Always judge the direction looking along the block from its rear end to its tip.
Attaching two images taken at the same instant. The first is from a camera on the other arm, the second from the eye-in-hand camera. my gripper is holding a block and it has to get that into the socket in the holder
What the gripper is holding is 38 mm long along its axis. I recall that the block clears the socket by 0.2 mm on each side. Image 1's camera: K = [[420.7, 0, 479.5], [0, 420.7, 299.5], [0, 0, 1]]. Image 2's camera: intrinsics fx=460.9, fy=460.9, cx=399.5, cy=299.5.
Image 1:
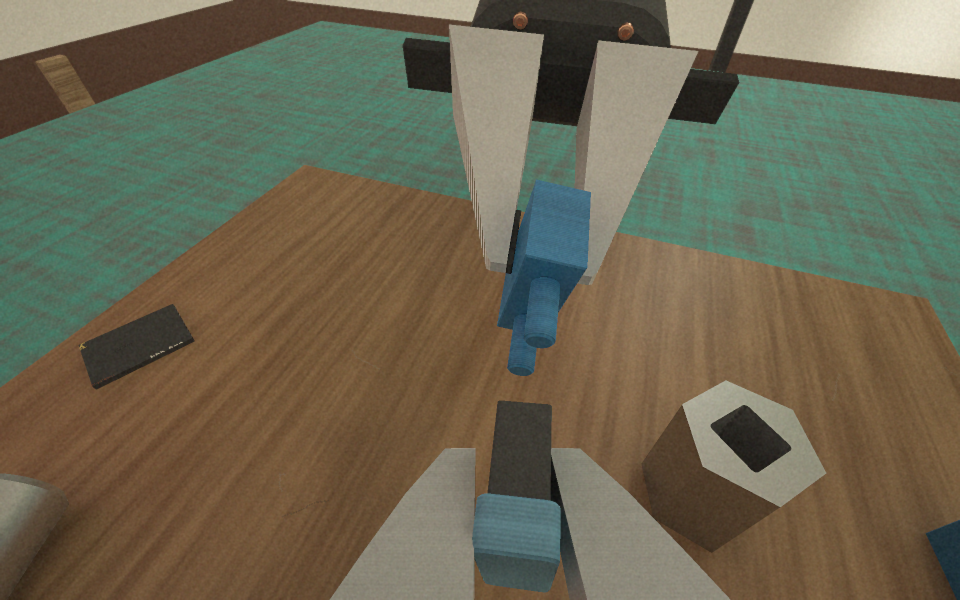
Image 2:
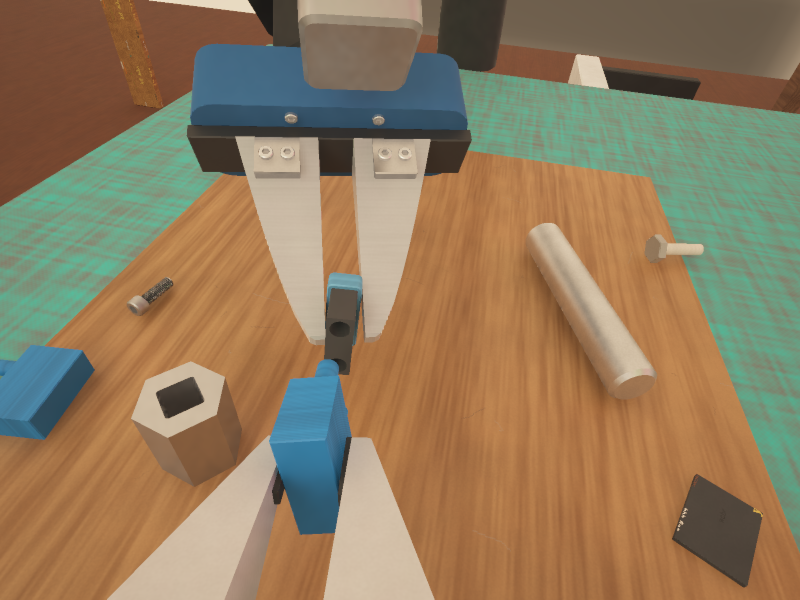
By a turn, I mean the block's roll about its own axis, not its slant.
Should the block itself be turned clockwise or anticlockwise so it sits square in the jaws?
Clockwise
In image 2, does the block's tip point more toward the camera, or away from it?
Away
